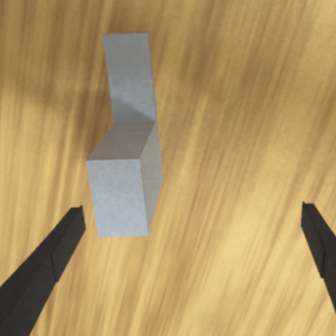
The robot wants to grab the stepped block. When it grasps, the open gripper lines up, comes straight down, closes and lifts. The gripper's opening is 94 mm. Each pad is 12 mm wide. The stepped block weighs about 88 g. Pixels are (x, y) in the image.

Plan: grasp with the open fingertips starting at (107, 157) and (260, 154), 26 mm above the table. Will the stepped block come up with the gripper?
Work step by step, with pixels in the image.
Way in: clear.
The fingers overlap it by 44 mm from their tips.
Width at the pads: 26 mm
Once gripped, the pads press on it head-on.
Weight: about 88 g
Center of mass: (131, 157), 2 mm horizontally from the middle of where it's gripped
The pads can hold that.
Answer: Yes
